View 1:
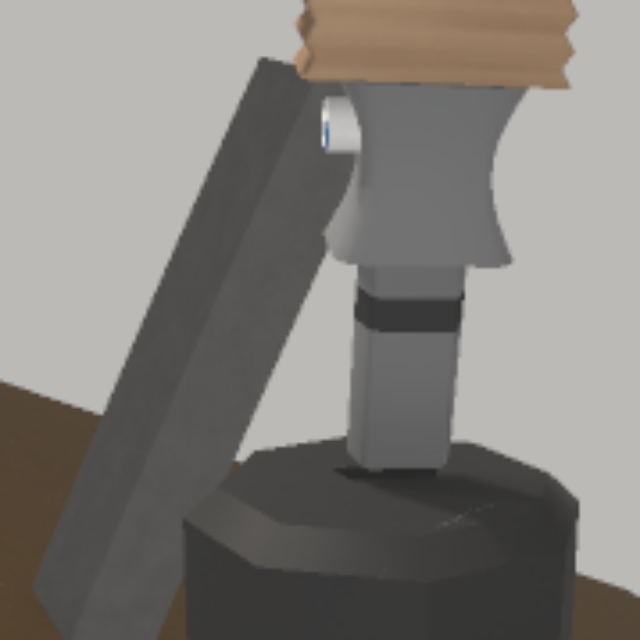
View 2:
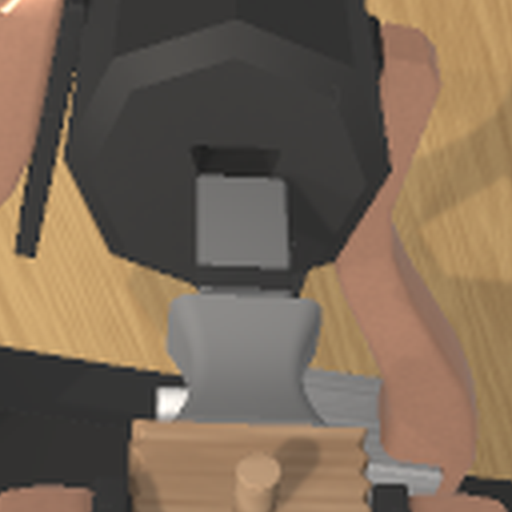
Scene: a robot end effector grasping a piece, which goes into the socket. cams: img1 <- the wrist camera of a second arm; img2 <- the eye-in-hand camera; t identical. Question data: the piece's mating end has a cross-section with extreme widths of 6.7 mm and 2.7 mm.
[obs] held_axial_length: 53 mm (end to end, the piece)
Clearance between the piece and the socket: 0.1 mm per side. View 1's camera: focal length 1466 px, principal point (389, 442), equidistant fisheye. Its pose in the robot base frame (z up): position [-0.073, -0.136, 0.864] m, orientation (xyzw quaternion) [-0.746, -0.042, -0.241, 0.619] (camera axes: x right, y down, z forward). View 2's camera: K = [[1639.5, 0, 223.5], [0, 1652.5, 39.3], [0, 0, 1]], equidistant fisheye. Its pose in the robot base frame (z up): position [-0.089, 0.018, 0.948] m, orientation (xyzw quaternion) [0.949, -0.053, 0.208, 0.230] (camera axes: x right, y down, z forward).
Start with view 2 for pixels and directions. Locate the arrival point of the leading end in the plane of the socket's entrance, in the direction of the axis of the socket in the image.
(239, 179)

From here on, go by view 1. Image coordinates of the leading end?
(400, 460)

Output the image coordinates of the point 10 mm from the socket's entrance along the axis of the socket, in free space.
(391, 319)

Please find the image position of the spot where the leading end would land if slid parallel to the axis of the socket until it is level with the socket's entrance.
(400, 479)

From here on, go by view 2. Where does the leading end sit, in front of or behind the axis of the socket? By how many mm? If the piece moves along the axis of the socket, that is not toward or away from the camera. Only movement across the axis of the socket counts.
Behind, 2 mm

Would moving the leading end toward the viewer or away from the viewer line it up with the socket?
Toward

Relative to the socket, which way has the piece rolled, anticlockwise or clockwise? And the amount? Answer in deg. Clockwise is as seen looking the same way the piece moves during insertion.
Clockwise, 2°

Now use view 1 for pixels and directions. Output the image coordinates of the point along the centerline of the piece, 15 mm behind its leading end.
(418, 232)

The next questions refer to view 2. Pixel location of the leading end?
(240, 189)

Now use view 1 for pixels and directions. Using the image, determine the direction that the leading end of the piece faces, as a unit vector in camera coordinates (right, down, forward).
[-0.07, 0.90, 0.43]

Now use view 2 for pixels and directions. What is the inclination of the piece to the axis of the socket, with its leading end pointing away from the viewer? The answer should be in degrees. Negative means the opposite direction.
-10

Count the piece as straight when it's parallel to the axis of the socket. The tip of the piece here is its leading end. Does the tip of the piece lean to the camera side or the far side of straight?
It leans to the camera side, by 10°.

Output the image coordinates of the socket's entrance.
(235, 163)

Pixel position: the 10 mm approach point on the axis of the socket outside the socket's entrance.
(236, 241)

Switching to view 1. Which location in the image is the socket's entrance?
(389, 472)

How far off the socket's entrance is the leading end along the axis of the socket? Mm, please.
1 mm

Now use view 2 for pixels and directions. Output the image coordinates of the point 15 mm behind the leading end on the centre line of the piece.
(244, 340)

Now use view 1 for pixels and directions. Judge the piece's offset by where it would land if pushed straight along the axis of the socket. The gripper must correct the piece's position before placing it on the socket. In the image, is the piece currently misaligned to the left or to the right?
To the right

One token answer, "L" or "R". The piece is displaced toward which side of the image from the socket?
R

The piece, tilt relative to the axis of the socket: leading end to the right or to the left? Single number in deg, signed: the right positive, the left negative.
-3

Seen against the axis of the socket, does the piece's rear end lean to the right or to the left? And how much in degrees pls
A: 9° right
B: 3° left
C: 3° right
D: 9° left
C
